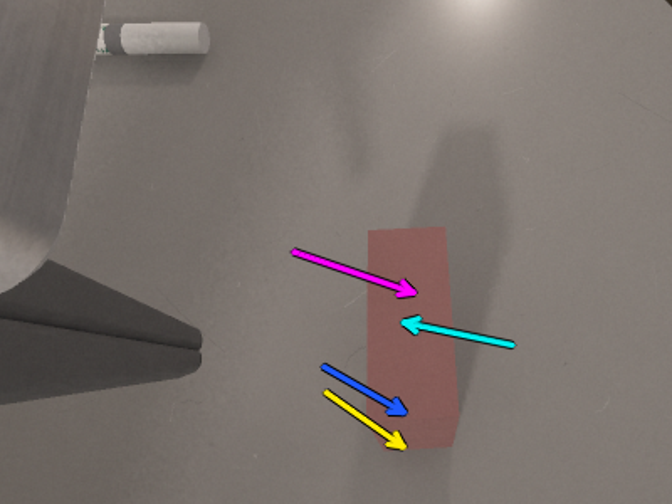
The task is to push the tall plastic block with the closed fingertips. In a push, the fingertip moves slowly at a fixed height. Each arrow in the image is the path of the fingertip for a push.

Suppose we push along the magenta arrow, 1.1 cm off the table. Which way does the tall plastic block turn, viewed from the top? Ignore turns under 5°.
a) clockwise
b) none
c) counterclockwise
a

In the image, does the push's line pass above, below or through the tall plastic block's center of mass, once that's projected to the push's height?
Above it

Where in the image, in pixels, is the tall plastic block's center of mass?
(412, 345)

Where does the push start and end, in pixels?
From (294, 251) to (413, 292)
